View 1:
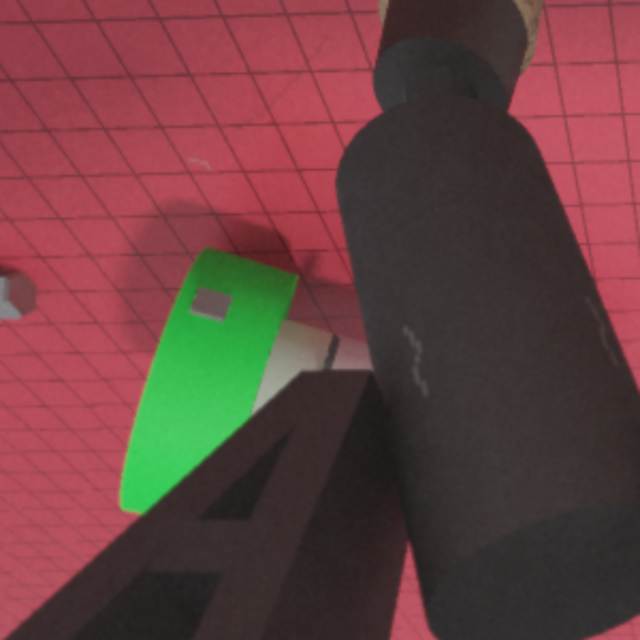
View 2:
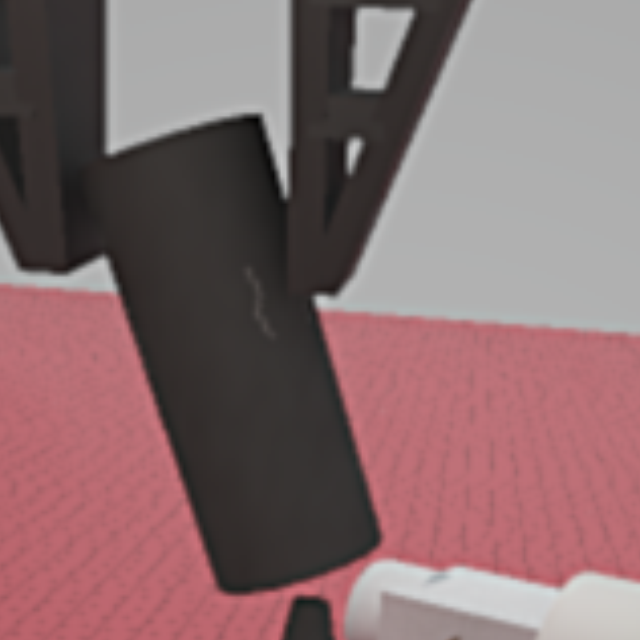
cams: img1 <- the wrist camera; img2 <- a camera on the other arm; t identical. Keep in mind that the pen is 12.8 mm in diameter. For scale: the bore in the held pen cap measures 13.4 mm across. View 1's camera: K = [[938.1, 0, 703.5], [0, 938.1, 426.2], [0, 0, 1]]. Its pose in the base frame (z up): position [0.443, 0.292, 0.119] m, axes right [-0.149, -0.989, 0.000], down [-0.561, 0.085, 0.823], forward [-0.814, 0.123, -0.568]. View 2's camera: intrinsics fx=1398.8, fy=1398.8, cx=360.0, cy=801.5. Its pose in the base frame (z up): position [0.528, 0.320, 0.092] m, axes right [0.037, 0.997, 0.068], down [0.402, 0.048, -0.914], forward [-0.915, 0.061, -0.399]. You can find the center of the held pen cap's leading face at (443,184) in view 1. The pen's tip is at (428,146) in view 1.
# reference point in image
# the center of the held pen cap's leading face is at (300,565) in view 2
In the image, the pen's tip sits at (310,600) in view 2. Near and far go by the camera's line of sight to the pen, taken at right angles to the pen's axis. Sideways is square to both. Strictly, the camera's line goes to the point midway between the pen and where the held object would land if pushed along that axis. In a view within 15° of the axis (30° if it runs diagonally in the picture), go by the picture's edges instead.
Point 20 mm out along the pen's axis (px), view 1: (381,330)
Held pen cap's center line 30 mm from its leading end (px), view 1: (533,473)
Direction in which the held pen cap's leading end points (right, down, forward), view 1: [-0.35, -0.77, 0.54]
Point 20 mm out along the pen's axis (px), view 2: (322,386)
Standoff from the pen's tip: 3.0 mm
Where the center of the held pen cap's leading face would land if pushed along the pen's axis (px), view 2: (299,595)
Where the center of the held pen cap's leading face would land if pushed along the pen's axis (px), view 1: (449,160)
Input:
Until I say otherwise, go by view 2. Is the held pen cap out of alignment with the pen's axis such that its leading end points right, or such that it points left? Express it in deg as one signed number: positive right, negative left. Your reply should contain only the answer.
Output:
20
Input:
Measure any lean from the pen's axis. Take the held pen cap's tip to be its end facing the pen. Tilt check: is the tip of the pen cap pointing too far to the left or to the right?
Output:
right
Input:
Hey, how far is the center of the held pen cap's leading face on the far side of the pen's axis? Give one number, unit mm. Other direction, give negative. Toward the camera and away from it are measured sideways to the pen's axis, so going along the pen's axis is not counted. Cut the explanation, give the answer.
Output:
1.7
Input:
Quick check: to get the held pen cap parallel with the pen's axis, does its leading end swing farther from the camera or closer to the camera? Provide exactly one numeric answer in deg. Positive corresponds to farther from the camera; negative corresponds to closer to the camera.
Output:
2
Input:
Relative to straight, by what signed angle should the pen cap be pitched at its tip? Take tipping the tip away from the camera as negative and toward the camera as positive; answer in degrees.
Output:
-2°
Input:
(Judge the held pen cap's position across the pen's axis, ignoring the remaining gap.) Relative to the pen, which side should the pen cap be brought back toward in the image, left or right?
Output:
Right
